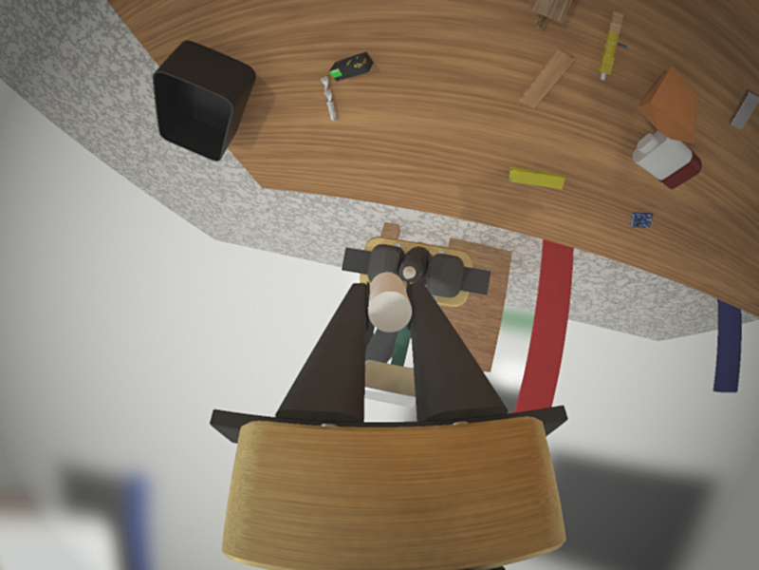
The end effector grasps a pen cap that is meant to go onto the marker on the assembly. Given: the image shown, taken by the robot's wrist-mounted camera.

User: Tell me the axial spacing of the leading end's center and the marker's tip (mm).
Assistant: 18 mm

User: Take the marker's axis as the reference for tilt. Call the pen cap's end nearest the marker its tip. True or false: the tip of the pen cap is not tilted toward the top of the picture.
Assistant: True

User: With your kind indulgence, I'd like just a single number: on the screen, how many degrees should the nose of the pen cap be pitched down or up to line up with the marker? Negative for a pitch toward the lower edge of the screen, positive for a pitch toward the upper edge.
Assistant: +3°

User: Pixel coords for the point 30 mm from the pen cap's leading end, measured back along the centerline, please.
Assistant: (389, 309)

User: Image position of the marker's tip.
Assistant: (407, 275)

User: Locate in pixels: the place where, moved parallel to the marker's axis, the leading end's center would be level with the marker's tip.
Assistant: (395, 278)

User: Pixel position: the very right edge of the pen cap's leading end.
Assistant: (403, 288)

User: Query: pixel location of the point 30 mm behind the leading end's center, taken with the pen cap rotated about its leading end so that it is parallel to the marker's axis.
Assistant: (367, 312)

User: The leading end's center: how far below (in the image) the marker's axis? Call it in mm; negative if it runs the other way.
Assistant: 2

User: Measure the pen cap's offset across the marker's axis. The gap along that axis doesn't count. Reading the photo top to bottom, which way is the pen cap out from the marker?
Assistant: Toward the bottom

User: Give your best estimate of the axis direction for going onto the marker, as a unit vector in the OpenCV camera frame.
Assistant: [0.26, -0.28, 0.92]

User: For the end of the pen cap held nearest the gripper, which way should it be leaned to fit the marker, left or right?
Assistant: left

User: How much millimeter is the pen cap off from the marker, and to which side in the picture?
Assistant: 6 mm to the left

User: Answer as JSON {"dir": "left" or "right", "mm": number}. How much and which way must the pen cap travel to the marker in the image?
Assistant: {"dir": "right", "mm": 6}

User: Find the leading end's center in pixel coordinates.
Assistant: (387, 288)
